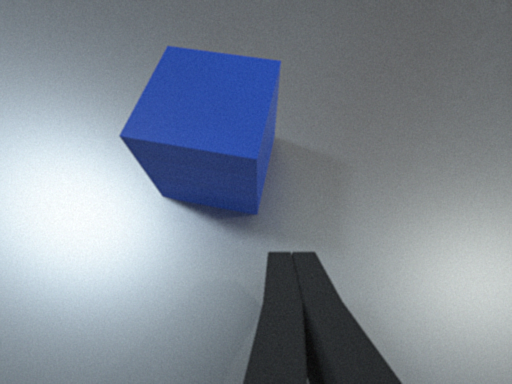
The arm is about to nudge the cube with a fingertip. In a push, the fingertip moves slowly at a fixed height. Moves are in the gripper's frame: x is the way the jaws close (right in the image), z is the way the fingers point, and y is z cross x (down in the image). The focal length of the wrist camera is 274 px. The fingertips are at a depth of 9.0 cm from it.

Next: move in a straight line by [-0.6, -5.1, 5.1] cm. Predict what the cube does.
It slides, and turns counterclockwise by about 5° (seen from above).

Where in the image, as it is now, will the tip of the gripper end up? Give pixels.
[267, 108]

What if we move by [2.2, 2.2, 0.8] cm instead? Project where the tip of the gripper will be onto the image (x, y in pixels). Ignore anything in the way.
[344, 311]

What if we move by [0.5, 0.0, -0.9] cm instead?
[313, 294]

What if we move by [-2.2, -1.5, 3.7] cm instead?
[232, 194]

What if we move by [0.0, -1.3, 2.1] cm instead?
[285, 215]
